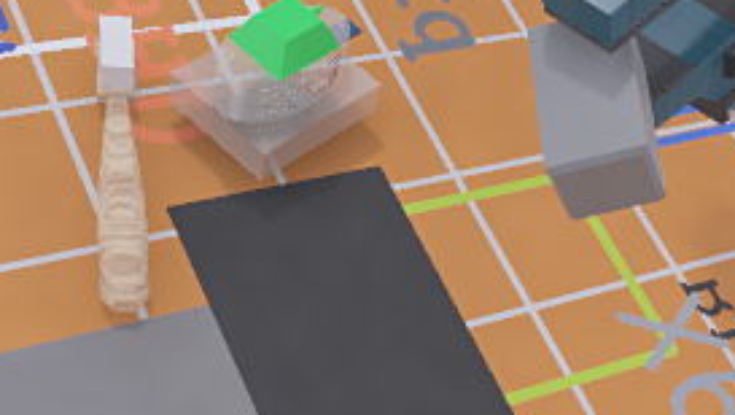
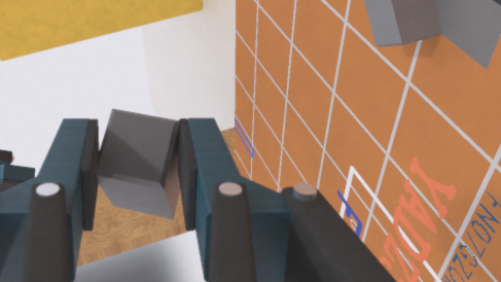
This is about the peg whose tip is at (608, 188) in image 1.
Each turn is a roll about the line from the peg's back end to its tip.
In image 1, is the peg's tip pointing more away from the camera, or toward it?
toward
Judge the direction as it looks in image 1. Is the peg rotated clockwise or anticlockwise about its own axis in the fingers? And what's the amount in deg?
14.7° anticlockwise
